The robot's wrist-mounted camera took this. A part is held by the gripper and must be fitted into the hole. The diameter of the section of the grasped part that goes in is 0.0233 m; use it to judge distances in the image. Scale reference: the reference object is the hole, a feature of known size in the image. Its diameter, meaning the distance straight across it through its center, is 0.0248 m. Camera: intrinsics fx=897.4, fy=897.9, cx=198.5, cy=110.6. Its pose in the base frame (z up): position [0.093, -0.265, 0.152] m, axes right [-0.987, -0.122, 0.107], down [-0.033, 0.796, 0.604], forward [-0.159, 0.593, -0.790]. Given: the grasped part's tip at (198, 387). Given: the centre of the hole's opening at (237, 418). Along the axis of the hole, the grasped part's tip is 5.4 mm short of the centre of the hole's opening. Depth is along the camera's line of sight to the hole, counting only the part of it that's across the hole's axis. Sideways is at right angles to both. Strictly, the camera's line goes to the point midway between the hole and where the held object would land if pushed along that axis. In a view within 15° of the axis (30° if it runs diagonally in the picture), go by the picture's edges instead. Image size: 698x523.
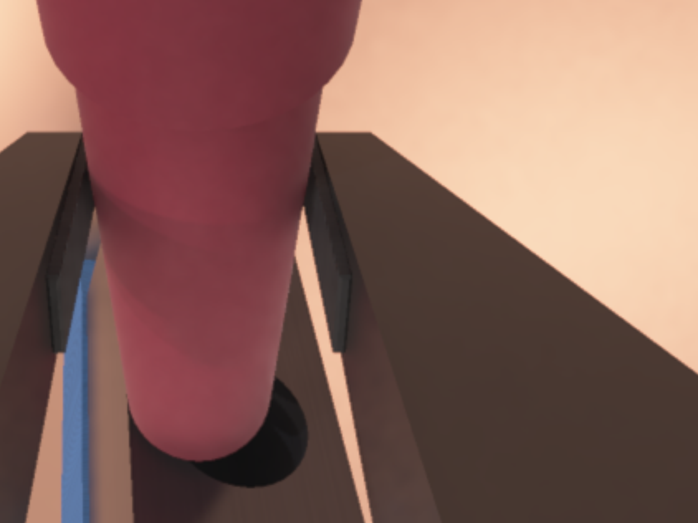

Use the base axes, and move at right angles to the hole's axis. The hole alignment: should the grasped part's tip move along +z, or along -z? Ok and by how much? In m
+z, 0.002 m

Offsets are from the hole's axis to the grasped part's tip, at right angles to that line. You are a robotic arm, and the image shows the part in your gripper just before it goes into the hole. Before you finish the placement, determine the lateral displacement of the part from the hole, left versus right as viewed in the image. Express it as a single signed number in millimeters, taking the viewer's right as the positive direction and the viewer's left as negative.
-8 mm

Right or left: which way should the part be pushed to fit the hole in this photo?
It should be pushed to the right.

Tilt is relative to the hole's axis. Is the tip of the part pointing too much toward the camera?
No

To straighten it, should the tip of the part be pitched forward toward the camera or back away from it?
The tip should be pitched forward toward the camera.

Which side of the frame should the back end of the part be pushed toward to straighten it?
Right

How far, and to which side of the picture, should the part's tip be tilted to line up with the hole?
7.3° to the left

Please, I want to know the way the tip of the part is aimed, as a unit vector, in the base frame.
[-0.15, 0.96, -0.25]

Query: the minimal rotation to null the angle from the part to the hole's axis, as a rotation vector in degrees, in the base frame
[14, -2, -16]

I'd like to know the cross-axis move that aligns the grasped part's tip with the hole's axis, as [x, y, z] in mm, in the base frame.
[-7.8, 1.0, 1.6]

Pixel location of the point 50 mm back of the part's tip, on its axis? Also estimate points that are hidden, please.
(198, 229)

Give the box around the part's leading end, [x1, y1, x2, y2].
[127, 321, 270, 459]

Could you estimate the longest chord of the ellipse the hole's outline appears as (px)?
152 px

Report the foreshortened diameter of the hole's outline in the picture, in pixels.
120 px

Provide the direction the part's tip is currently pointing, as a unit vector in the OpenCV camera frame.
[0.00, 0.62, 0.79]

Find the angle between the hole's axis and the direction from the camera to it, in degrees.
38.7°

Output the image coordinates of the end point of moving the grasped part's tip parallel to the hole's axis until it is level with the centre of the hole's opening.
(190, 407)

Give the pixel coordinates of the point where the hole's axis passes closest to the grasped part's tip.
(246, 398)
